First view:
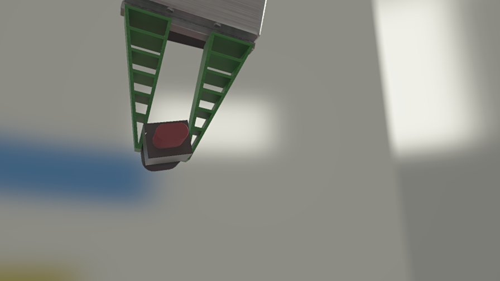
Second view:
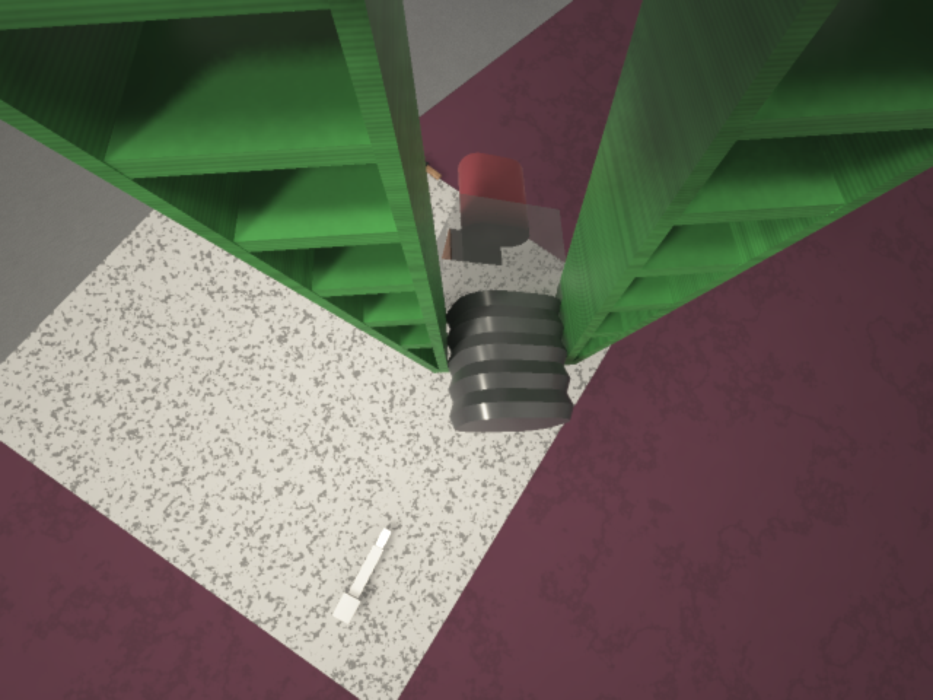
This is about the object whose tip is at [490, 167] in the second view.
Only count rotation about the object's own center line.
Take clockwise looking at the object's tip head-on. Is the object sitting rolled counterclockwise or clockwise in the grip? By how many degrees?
19 deg counterclockwise

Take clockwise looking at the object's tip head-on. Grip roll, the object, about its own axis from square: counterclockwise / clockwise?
Counterclockwise

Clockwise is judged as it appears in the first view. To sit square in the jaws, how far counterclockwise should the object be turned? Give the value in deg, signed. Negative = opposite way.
-19

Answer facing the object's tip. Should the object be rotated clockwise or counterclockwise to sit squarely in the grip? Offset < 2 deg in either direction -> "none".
Clockwise
